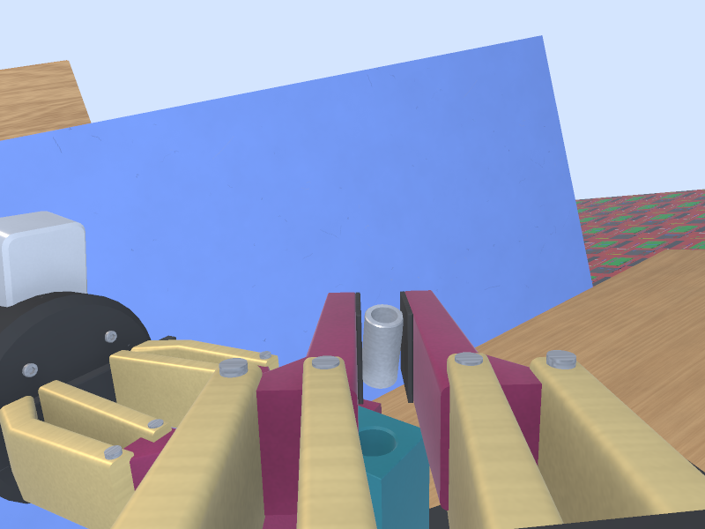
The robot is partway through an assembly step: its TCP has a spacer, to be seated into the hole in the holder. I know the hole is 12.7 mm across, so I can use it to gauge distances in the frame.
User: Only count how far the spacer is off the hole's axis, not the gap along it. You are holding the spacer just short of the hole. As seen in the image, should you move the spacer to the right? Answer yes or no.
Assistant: No
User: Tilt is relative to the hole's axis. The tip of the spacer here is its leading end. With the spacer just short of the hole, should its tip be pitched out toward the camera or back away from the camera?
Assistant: Out toward the camera
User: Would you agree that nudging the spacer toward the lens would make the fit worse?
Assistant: No
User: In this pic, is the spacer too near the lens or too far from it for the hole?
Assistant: Too far
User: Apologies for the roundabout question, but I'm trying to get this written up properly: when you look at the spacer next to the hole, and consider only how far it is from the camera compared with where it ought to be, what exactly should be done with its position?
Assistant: Move it closer to the camera
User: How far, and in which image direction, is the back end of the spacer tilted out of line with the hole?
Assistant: 5° to the right
